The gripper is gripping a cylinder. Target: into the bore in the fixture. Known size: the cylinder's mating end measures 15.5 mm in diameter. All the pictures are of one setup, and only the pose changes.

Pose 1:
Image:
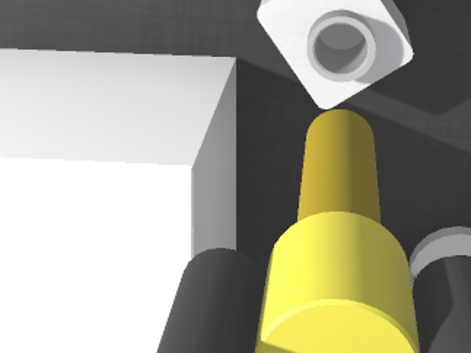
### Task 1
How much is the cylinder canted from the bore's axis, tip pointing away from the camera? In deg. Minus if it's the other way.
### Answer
0
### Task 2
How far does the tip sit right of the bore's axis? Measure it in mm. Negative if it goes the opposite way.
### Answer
0.0
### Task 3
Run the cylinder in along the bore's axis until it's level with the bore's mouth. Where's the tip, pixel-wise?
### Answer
(341, 49)

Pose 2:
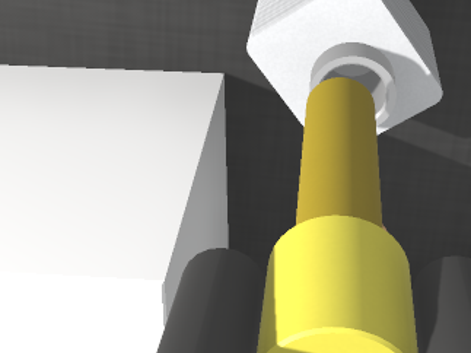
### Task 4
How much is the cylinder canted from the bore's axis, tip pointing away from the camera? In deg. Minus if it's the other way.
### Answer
0
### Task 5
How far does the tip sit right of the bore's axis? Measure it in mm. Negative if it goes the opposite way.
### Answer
-2.9
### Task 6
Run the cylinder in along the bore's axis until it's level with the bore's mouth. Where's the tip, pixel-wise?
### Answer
(340, 75)

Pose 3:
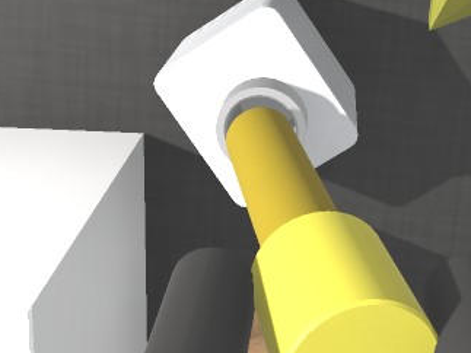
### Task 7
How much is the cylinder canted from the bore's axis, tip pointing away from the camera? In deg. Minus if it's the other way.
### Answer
0
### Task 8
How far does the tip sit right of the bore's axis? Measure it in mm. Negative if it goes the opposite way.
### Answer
-0.1
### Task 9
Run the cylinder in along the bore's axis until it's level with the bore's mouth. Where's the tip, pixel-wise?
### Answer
(260, 130)

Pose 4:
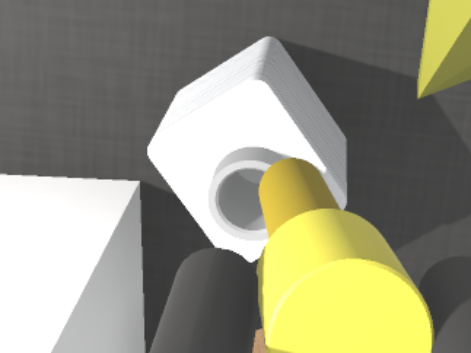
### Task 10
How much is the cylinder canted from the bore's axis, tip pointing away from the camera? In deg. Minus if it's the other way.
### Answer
+14
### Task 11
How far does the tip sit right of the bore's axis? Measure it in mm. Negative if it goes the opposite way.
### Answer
+8.8
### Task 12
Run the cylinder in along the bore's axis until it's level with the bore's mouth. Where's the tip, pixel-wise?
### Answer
(292, 183)

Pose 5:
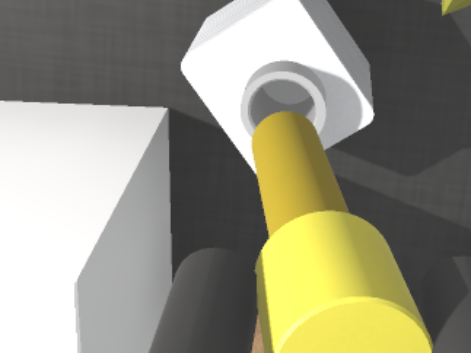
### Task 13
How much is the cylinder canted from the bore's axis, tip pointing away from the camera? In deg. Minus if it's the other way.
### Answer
+3
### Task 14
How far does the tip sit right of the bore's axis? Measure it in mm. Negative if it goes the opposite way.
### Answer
+1.5
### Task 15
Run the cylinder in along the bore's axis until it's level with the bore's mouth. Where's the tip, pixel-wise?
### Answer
(288, 115)

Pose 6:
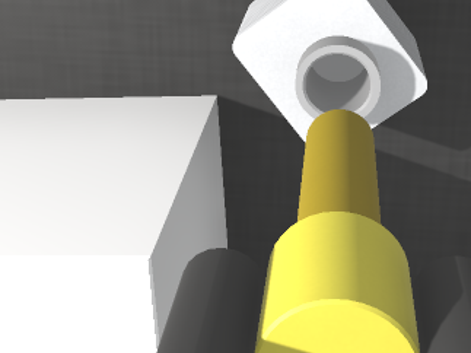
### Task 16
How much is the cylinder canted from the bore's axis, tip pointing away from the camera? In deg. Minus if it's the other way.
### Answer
0
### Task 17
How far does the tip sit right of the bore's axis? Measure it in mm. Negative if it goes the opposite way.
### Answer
+0.8
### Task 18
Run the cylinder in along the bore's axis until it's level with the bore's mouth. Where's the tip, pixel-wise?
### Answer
(340, 110)

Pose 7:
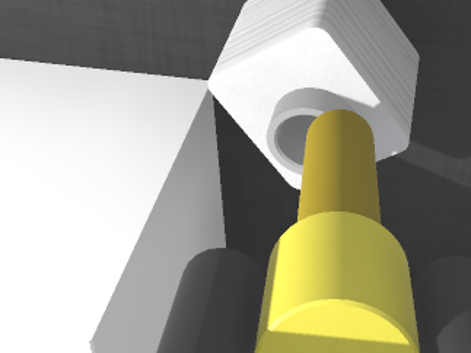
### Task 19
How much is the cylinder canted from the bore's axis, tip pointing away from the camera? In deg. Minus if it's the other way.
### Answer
+18
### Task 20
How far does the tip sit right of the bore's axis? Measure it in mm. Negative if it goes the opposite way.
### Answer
+6.5
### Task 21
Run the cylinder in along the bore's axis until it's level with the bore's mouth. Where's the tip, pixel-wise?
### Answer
(341, 132)

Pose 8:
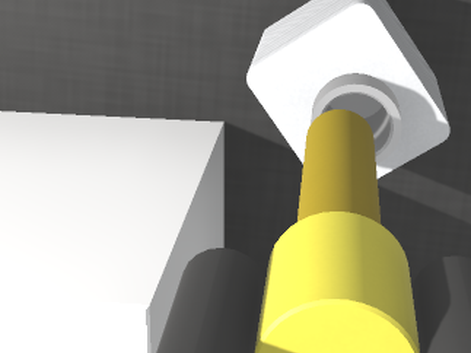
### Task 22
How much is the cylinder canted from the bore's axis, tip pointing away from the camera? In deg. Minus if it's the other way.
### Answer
0
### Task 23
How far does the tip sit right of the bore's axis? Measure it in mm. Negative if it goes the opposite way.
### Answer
-3.6
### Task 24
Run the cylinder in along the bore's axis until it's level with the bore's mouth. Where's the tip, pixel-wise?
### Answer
(340, 131)
